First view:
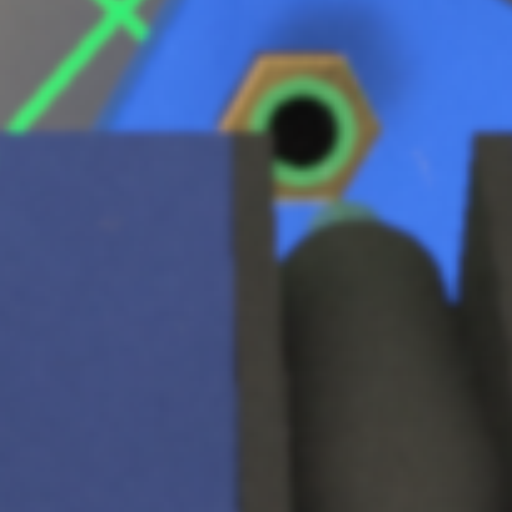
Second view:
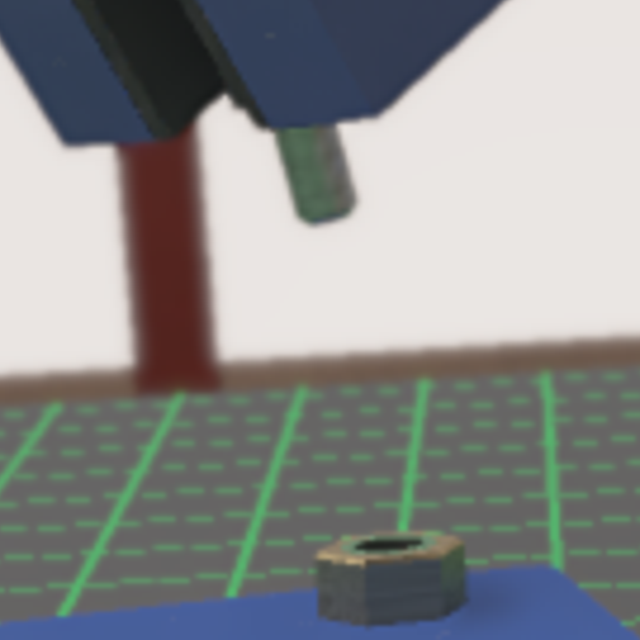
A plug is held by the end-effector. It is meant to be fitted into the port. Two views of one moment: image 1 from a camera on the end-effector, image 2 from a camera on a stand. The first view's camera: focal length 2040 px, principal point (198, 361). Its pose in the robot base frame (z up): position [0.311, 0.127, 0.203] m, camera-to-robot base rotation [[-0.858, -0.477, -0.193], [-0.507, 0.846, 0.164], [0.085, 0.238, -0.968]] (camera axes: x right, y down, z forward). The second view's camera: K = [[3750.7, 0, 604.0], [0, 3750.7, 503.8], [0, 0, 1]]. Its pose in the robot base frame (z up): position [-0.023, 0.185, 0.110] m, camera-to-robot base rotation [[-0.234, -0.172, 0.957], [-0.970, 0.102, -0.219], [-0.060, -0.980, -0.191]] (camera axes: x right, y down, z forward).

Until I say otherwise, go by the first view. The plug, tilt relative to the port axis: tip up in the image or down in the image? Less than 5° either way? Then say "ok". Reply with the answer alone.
up
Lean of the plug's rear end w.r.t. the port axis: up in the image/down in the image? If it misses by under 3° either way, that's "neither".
down
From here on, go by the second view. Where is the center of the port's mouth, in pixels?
(389, 544)
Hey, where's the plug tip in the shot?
(330, 220)
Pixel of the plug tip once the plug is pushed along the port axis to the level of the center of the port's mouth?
(355, 550)
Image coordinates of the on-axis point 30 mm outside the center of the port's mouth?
(363, 190)
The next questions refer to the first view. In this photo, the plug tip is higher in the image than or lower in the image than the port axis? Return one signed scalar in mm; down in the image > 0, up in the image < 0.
3.0
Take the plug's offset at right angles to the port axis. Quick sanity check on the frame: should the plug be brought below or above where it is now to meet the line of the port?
Above
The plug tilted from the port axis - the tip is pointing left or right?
right
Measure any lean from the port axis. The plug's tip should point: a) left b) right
a
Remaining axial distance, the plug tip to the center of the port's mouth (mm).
27.8 mm
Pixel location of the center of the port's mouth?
(302, 132)
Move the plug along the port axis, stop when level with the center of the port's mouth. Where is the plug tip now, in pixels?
(289, 170)
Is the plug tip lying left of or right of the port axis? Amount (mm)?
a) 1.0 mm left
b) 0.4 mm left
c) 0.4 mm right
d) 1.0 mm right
a
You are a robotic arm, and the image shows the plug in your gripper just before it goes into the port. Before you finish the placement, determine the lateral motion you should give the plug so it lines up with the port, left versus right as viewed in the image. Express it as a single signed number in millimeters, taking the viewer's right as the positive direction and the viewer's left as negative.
+1.0 mm
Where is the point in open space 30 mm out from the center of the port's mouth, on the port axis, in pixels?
(366, 195)
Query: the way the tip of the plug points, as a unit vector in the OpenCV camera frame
[0.00, -0.42, 0.91]
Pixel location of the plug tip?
(345, 236)
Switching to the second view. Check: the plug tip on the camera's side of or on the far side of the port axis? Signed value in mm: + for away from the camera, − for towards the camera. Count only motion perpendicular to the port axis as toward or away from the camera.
-1.2
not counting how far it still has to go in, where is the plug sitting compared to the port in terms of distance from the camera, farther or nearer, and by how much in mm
nearer, 1.2 mm
